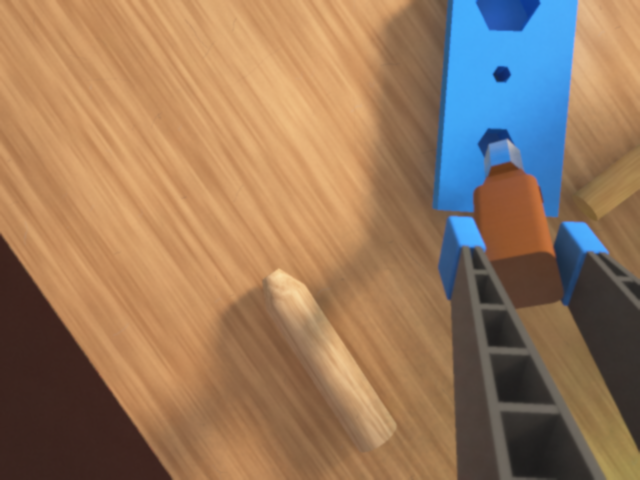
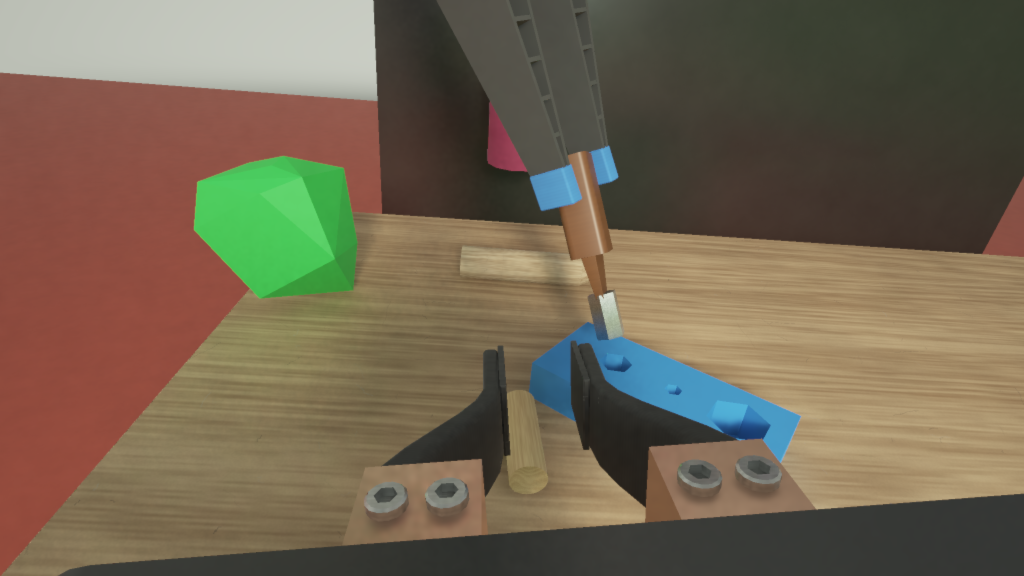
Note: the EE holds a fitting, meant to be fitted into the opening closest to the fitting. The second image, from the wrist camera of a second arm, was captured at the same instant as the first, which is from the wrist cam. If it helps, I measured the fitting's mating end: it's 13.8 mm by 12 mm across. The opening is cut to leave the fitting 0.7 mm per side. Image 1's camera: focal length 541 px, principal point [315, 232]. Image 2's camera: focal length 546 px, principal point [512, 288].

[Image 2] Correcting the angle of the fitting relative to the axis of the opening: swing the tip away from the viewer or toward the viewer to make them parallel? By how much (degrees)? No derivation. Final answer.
Away, 18 deg
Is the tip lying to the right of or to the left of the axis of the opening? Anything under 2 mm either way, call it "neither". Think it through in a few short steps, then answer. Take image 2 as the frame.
Tip at [611, 336], opening at [615, 362]
Gap along the axis ≈ 12.3 mm
Pushed straight in, it lands at [607, 358]
Its miss has a component of 9.5 px to the left
Scale that way ≈ 2.16 px/mm
Offset = 9.5 / 2.16 = 4.4 mm
Final answer: Left
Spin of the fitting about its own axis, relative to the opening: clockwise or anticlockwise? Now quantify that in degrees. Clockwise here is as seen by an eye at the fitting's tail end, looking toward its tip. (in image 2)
Anticlockwise, 22 deg
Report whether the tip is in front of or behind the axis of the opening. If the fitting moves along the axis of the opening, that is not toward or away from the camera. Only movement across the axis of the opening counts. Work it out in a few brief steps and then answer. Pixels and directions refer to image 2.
Image 2: tip at [611, 336], opening at [615, 362]
Image 1: tip at [501, 154], opening at [496, 144]
Let g be the gap along the axis, d the offset away from image 2's camera, and s the offset to the right in image 2
s ≈ -4.4 mm
In image 2 it looks 11.3 mm out along the axis: 0.82 g + 0.57 d + 0.01 s = 11.3
In image 1 it looks 0.7 mm out along the axis: 0.24 g - 0.97 d + 0.02 s = 0.7
Solving: g = 12.3 mm, d = 2.2 mm
Final answer: Behind
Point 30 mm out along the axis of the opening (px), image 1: [515, 137]
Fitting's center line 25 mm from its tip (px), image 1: [505, 183]
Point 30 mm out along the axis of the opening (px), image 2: [626, 307]
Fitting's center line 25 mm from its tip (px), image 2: [599, 284]
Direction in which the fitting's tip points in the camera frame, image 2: [0.24, 0.97, 0.09]
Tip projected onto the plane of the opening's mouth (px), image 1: [494, 156]
